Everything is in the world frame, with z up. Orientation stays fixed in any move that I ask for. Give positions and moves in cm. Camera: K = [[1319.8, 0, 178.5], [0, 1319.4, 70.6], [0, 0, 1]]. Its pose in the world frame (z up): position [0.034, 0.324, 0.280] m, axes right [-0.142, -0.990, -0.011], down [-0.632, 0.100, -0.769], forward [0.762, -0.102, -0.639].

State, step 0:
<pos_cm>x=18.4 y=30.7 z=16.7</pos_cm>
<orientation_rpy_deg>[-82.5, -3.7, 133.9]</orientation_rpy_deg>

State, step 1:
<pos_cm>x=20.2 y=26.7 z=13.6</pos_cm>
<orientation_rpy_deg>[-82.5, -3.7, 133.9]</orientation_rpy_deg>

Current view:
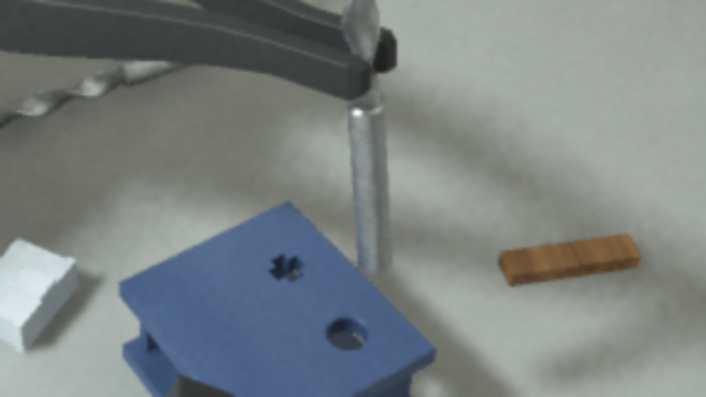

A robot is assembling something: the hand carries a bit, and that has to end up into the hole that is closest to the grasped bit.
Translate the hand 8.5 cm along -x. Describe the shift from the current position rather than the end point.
x=-8.5 y=0.0 z=0.0
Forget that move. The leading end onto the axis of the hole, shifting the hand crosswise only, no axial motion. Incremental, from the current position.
x=0.1 y=0.4 z=0.0
